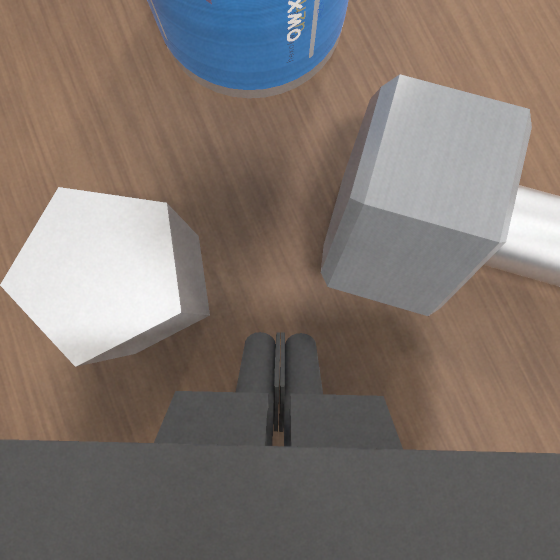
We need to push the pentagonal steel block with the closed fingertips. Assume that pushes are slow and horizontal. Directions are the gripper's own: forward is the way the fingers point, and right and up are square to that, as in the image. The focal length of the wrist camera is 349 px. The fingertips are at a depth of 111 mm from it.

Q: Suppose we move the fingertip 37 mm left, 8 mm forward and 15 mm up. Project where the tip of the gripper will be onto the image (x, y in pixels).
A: [167, 297]

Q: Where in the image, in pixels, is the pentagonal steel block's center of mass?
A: [127, 278]

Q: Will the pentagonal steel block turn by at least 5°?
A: No.
